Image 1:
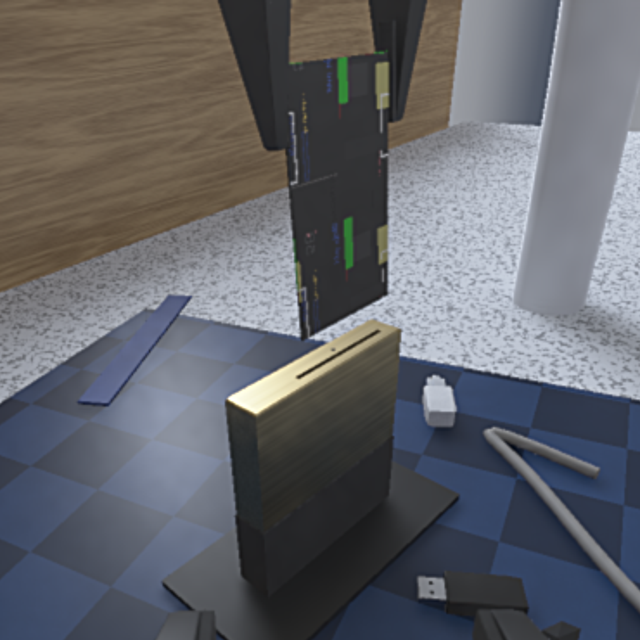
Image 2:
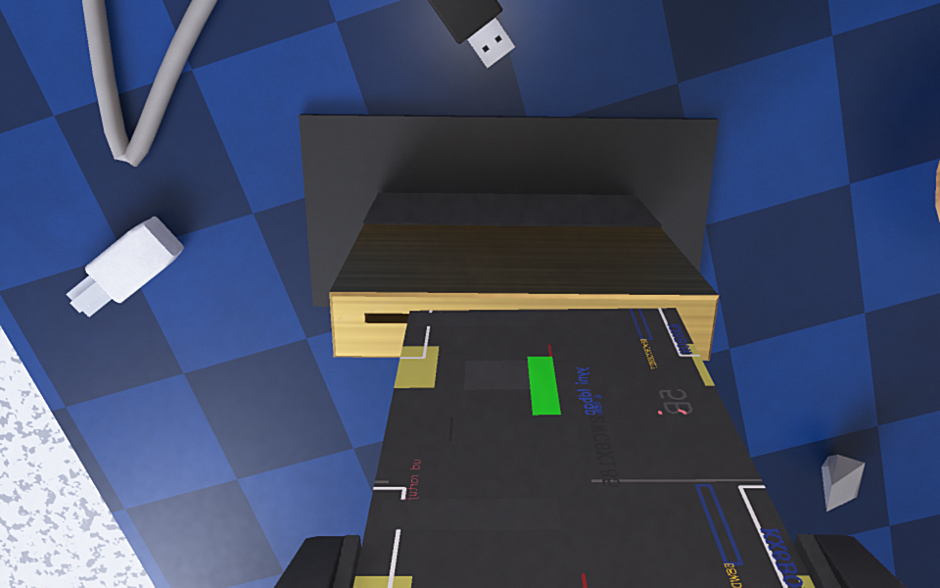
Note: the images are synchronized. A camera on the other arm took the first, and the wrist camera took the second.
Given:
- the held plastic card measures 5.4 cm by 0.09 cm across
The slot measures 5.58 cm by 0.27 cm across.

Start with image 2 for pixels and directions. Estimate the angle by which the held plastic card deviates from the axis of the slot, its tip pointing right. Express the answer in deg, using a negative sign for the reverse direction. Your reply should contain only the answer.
2
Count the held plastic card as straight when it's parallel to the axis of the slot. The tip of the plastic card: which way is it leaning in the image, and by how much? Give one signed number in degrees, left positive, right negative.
-2°
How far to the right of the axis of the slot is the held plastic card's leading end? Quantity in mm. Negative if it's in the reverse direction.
13.9
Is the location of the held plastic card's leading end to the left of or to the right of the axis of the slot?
right
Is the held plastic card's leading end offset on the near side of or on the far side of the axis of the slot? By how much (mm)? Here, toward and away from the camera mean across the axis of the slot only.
11.0 mm to the near side
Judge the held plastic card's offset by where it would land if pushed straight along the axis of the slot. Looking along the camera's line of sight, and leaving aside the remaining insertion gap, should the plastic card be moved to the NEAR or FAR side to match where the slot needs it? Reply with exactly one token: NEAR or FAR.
FAR
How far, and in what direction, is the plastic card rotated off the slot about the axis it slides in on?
2 degrees counterclockwise
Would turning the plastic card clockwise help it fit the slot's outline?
Yes.
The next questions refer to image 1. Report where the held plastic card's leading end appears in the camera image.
(347, 316)
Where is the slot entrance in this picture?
(340, 352)
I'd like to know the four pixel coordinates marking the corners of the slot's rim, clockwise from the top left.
(294, 377), (377, 329), (382, 331), (299, 379)
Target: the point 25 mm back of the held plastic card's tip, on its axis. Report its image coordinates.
(345, 251)
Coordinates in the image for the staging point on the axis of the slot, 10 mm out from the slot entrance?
(341, 331)
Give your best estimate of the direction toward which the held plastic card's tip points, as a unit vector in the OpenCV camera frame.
[0.11, 0.86, 0.49]
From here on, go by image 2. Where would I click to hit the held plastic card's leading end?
(542, 310)
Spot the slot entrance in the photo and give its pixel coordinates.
(479, 319)
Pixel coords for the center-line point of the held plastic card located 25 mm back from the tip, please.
(551, 377)
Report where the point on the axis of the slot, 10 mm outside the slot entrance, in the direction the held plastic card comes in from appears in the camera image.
(480, 336)
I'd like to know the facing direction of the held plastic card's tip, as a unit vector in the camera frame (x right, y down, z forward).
[0.02, -0.45, 0.89]
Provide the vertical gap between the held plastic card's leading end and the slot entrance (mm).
25.2
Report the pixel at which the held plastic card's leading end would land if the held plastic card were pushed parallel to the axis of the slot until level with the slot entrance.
(533, 269)
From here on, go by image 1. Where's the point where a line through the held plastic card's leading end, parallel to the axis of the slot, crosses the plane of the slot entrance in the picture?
(345, 373)
